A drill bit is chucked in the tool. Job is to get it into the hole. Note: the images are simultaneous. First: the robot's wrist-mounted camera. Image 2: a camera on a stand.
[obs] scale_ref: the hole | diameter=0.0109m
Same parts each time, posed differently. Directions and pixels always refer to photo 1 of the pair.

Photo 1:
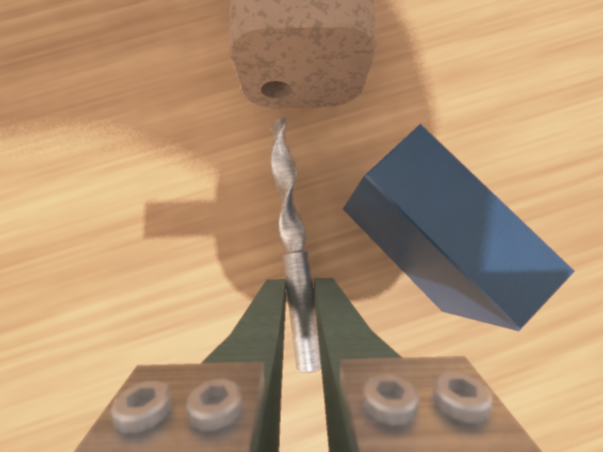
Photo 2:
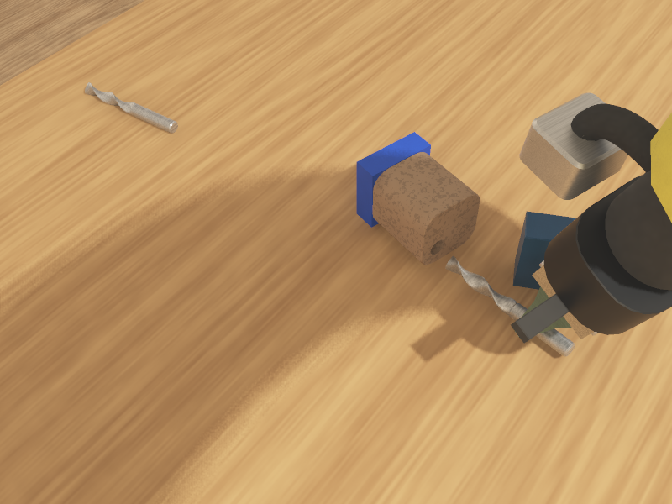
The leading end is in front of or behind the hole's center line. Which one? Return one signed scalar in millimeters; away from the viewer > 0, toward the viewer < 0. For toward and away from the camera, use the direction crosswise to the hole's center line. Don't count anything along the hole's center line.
+4
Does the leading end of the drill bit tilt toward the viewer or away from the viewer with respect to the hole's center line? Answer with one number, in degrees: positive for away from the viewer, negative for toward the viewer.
+1
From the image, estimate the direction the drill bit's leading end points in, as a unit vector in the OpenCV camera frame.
[-0.13, -0.98, 0.16]
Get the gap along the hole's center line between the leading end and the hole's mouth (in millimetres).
10

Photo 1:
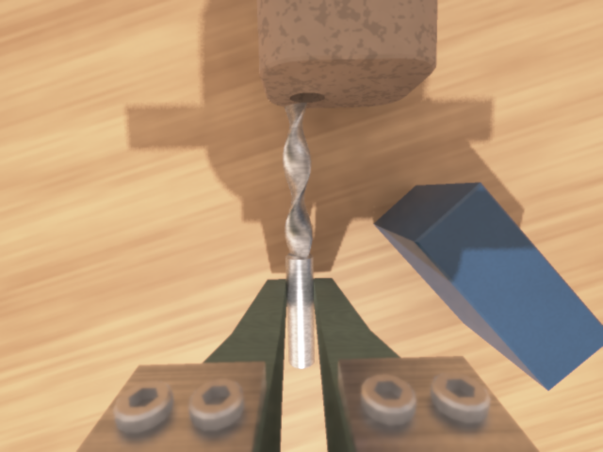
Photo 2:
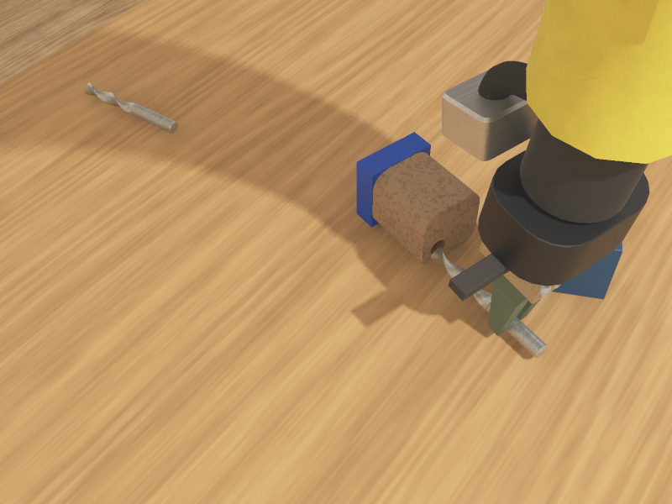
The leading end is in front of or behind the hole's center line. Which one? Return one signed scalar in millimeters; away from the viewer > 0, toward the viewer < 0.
0
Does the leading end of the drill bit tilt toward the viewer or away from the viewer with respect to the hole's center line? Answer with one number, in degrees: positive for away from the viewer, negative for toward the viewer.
-2
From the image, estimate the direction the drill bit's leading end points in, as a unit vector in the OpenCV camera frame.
[-0.02, -0.99, -0.13]
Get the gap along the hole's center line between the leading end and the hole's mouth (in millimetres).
2
